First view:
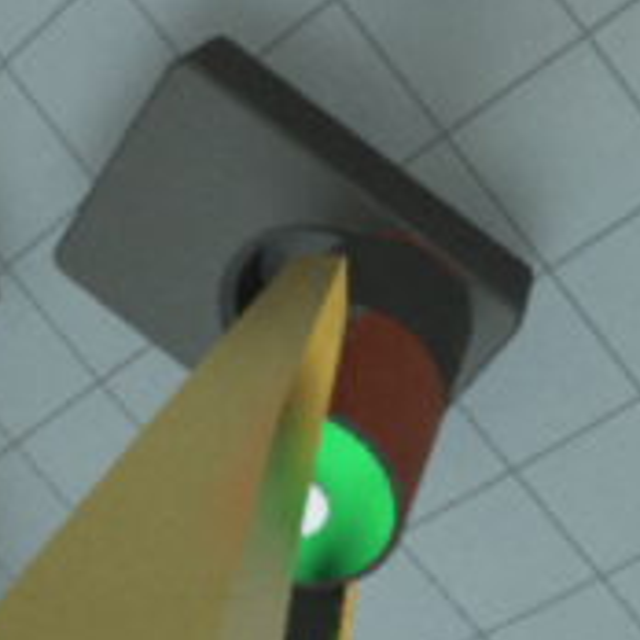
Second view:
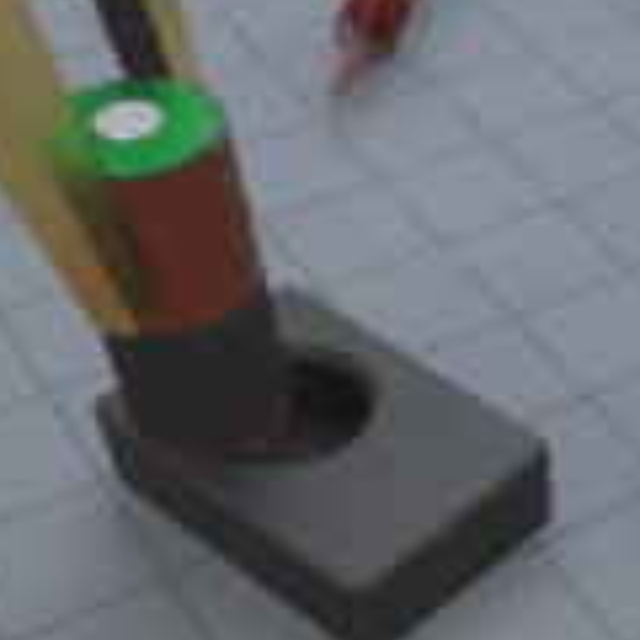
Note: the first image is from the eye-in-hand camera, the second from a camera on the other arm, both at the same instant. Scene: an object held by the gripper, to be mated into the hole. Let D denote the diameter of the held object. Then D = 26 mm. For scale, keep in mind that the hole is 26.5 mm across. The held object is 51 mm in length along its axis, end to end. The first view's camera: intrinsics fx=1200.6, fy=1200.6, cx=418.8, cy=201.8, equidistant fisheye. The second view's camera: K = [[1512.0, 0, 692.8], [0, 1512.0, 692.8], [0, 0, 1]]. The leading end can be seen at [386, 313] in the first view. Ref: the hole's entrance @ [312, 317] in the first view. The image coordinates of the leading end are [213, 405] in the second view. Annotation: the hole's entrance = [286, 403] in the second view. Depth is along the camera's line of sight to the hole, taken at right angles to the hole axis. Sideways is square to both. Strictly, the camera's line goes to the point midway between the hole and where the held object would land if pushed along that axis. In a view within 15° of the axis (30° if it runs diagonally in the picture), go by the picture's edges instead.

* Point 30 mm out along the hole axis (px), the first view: [249, 414]
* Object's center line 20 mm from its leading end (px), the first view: [354, 375]
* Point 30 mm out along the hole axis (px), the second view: [249, 248]
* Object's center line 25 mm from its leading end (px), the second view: [175, 278]
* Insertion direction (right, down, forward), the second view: [-0.03, 0.61, 0.79]
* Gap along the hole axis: 0.2 mm
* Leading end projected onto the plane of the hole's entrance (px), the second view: [213, 406]
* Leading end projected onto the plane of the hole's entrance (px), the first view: [387, 312]

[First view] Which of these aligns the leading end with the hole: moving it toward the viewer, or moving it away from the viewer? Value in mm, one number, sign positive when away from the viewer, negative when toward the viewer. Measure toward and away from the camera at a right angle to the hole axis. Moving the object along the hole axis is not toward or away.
7.2

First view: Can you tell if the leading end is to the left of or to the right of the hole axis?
Right
